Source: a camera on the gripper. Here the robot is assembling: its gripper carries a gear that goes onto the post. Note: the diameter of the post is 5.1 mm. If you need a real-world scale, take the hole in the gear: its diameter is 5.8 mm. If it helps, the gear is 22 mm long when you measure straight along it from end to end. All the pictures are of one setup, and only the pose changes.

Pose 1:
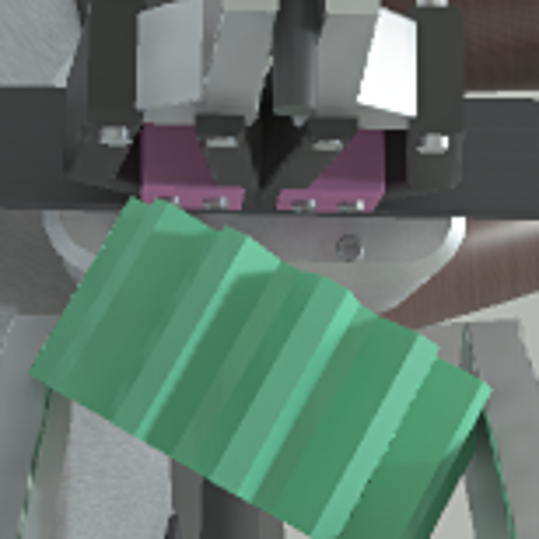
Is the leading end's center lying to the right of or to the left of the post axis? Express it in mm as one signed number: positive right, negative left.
2.0
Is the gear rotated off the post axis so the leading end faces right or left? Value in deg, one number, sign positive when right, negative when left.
28.4
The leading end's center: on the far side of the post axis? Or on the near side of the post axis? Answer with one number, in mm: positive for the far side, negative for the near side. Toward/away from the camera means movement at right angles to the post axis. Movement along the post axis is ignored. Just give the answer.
-1.3
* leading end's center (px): (311, 303)

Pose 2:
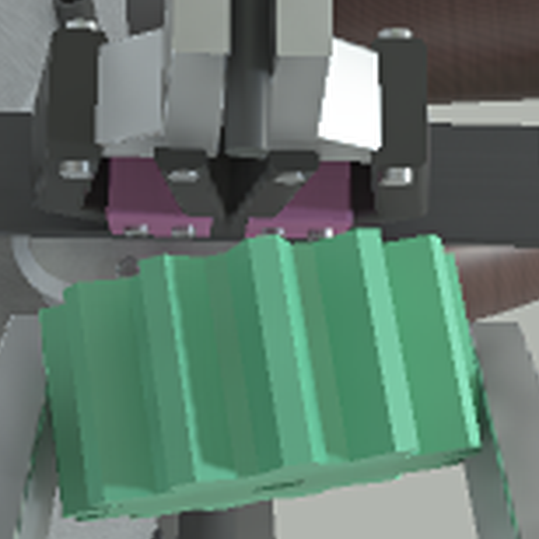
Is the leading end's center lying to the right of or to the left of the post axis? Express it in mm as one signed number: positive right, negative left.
0.2
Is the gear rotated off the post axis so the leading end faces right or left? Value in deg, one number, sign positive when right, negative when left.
-9.6
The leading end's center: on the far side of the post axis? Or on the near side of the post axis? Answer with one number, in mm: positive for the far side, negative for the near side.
-0.2
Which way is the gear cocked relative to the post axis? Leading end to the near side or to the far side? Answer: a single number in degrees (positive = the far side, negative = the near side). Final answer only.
4.6
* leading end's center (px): (247, 289)

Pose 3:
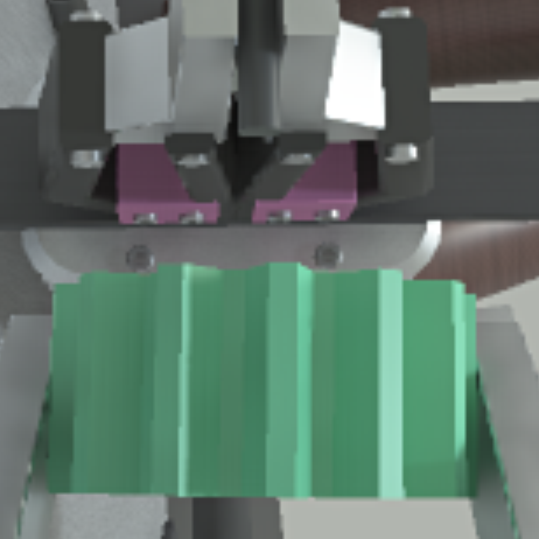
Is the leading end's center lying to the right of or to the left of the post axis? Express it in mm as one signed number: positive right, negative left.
0.0
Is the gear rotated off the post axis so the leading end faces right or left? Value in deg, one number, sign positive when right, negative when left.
2.3
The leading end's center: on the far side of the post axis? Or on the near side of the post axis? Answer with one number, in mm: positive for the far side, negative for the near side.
-4.0
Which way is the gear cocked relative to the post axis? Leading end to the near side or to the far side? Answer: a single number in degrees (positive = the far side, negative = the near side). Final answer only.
0.2
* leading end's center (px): (264, 293)

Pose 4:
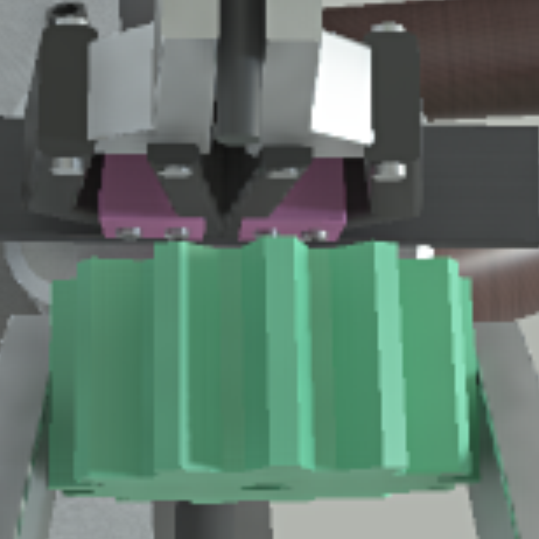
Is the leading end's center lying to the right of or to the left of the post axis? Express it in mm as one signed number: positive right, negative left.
2.6
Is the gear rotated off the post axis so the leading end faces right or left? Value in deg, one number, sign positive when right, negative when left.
-1.5
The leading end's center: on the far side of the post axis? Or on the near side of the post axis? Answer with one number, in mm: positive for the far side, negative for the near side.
1.7
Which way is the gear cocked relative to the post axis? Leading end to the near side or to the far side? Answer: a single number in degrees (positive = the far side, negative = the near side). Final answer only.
3.8
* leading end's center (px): (260, 287)

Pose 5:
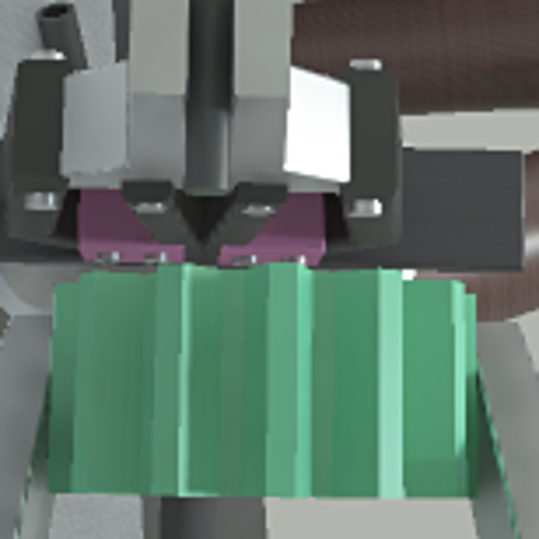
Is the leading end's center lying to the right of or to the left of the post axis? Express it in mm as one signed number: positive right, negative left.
6.5
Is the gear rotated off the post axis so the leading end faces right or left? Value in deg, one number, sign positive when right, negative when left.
0.0
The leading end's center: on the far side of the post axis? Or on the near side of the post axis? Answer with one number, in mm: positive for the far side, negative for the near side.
0.2
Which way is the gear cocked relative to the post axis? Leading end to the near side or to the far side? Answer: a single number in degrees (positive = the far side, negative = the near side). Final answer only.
0.0
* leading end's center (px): (264, 293)

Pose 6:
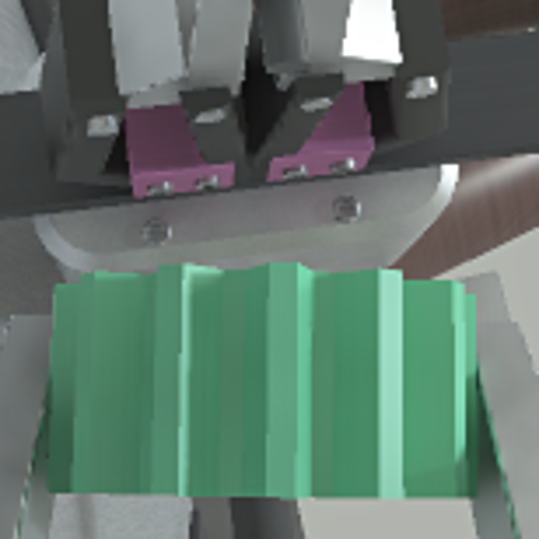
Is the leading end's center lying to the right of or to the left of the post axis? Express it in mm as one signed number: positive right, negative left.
-6.2
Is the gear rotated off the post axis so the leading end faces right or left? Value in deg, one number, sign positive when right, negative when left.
8.5
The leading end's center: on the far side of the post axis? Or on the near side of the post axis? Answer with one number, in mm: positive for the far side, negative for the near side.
1.3
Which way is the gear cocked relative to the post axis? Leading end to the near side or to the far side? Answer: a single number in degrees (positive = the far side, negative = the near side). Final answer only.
0.6
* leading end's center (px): (264, 293)

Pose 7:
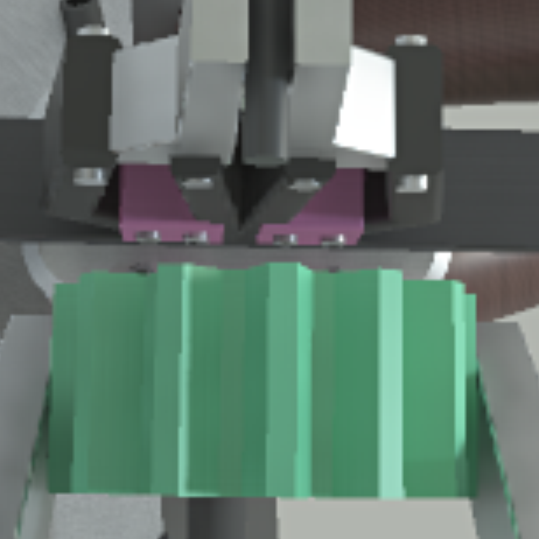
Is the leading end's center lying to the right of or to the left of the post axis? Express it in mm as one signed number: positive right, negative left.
0.0
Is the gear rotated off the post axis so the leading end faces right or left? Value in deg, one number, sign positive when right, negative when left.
0.0
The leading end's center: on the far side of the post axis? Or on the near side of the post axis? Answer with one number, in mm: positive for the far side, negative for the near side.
0.0
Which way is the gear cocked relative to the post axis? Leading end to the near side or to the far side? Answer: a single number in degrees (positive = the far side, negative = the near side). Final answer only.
0.0
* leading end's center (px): (264, 293)
